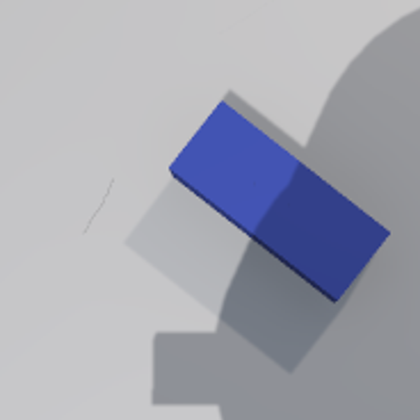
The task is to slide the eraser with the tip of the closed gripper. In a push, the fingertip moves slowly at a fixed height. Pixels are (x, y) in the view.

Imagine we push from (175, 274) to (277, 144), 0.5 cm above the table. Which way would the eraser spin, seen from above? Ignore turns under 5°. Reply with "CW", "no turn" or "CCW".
CW
